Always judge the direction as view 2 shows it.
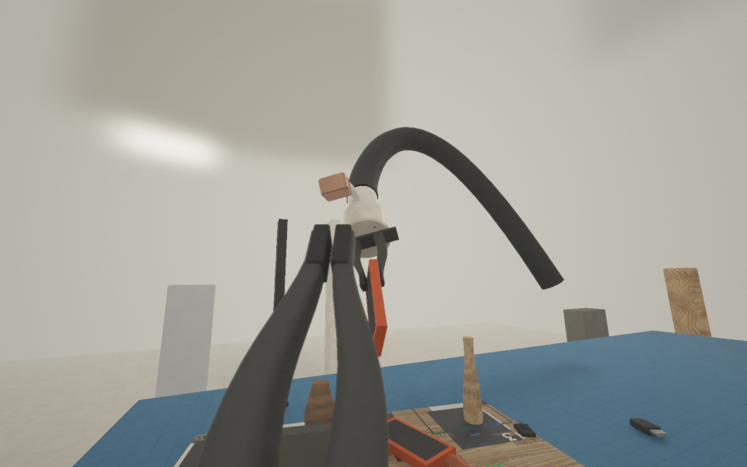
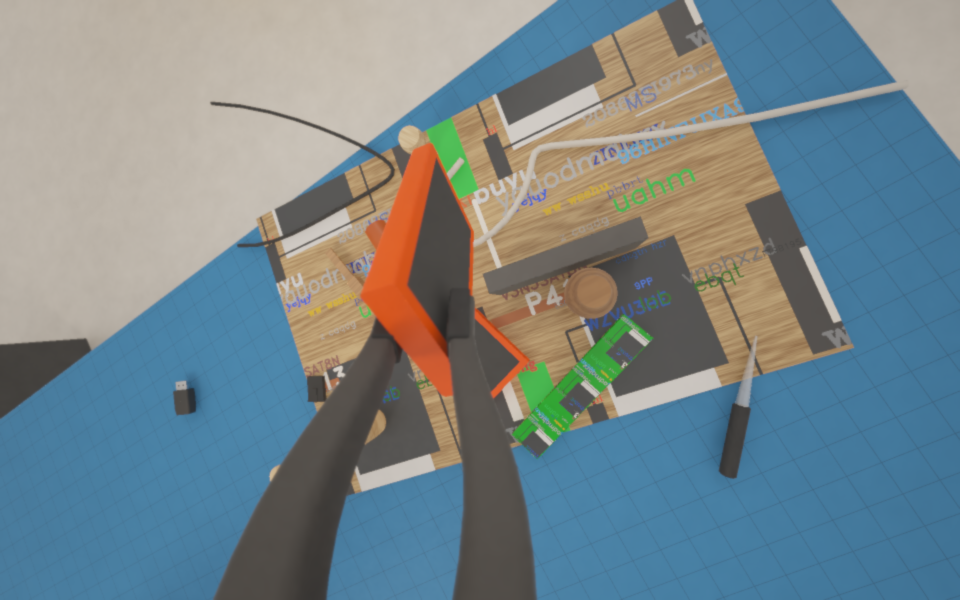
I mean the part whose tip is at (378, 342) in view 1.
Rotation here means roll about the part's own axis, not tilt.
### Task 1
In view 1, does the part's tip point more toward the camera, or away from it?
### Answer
toward
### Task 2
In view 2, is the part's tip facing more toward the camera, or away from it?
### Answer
away
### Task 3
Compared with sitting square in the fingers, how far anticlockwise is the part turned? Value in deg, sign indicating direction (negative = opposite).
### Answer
21
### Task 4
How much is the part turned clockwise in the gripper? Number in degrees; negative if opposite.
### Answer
-21
